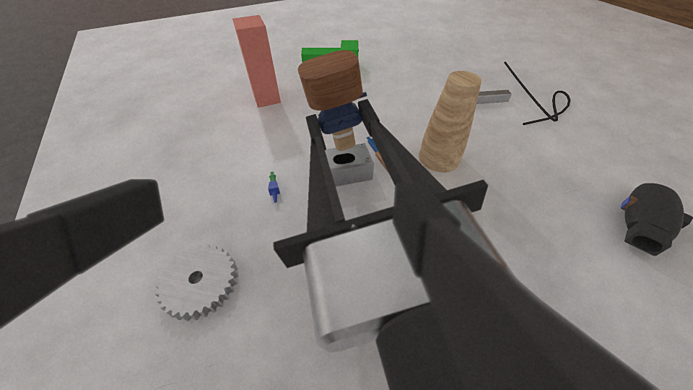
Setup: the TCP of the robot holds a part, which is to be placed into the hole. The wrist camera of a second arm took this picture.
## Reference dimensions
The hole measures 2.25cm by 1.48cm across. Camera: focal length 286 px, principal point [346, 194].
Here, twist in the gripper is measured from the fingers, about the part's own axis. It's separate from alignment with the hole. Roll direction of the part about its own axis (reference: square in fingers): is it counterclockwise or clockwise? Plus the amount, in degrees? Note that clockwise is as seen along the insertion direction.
3° counterclockwise
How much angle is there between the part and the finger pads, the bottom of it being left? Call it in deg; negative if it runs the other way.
0
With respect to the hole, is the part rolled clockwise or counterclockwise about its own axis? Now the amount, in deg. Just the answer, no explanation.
3° counterclockwise
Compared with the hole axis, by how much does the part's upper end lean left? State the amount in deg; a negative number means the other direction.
9
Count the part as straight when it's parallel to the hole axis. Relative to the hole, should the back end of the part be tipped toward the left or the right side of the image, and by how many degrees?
Toward the right side, 9 degrees
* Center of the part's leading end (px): [345, 145]
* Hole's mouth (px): [344, 158]
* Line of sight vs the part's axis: 51°
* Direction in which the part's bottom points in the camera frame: [0.17, 0.64, 0.75]
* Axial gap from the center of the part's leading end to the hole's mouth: 15 mm
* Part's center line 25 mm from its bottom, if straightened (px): [345, 123]
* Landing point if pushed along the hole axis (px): [345, 157]
